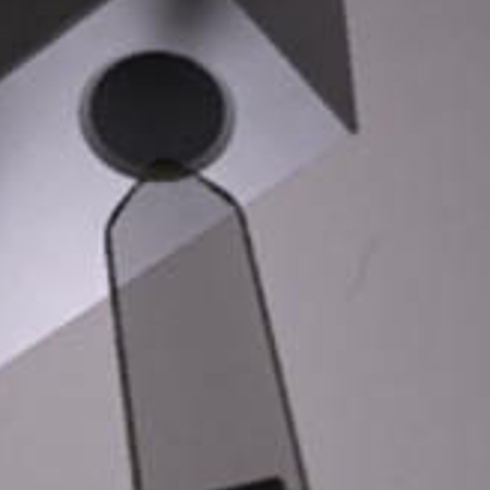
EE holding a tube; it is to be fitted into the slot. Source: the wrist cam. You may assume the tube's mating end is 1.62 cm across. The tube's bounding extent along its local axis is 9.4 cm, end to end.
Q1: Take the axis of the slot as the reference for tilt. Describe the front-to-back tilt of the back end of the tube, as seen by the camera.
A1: Leaning toward the camera
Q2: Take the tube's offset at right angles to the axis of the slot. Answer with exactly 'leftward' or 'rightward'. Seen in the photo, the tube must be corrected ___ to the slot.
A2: leftward
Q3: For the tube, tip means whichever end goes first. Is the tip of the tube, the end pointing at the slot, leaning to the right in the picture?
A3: No
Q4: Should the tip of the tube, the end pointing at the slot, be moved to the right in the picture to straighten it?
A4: Yes
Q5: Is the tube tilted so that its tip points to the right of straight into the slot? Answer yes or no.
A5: no
